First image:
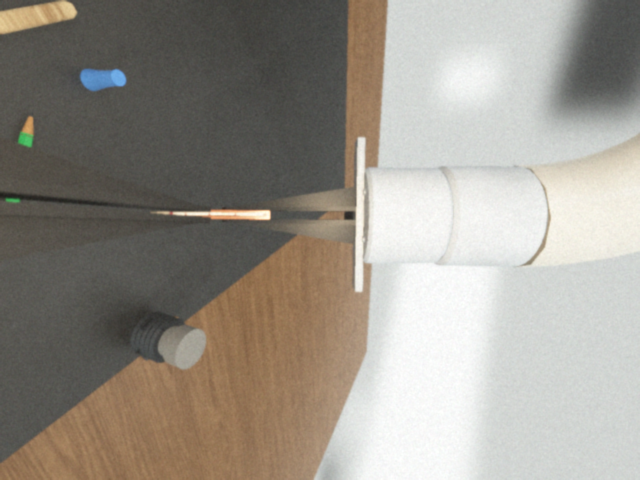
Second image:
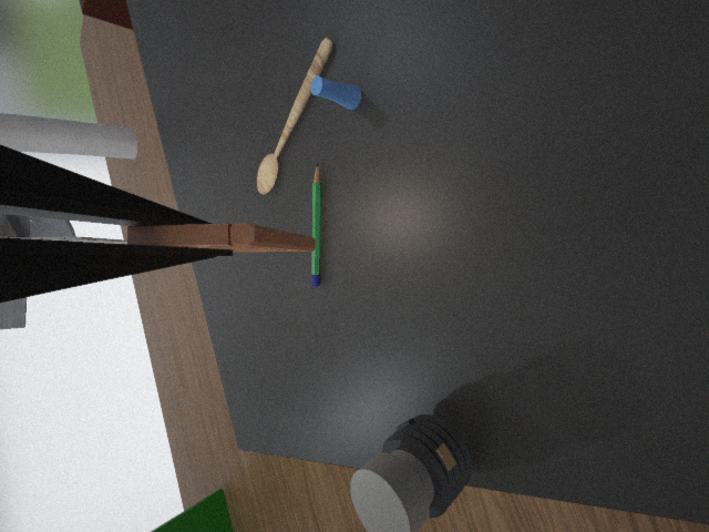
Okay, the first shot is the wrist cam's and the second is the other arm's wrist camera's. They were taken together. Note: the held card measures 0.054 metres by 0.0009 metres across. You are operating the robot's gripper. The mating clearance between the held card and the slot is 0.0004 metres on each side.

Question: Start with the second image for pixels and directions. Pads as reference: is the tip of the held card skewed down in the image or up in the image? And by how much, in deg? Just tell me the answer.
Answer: up, 3°
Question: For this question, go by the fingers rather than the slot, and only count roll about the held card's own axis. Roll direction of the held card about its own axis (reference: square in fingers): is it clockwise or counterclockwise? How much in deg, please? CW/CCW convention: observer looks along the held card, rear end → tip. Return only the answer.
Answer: 0°
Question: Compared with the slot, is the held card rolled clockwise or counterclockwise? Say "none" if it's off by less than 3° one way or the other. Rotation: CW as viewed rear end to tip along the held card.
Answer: none
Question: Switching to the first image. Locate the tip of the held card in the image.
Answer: (224, 214)
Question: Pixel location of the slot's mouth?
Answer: (228, 214)
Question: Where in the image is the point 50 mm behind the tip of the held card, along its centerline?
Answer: (209, 214)
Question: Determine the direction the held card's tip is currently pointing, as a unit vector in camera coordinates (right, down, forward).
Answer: [-0.15, -0.07, 0.99]
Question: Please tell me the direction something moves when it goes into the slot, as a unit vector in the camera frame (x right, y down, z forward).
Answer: [-0.15, -0.07, 0.99]
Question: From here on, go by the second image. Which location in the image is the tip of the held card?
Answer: (145, 242)
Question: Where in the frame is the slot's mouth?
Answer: (190, 241)
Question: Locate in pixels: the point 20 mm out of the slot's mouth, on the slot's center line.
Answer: (147, 242)
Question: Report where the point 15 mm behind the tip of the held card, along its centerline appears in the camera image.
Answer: (115, 242)
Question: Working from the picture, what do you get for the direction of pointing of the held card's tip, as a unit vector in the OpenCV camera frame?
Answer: [0.98, 0.00, -0.21]
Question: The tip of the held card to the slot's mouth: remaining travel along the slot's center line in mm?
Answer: 21.1 mm
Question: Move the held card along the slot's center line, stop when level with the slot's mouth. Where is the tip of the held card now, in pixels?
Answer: (190, 241)
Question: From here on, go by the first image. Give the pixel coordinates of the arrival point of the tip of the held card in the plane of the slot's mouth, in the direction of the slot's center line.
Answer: (228, 214)
